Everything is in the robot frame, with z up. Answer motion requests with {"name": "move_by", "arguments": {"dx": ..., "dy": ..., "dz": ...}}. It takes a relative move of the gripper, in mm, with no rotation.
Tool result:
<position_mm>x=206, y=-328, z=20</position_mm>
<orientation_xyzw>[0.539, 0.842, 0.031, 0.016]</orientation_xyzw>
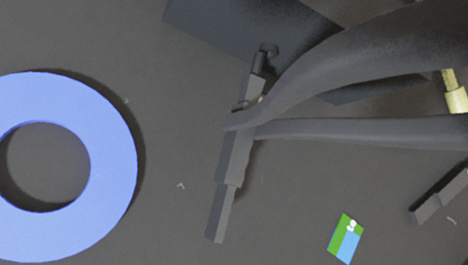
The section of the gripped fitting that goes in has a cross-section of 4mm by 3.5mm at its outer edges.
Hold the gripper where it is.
{"name": "move_by", "arguments": {"dx": 0, "dy": 0, "dz": 0}}
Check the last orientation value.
[0.539, 0.842, 0.031, 0.016]
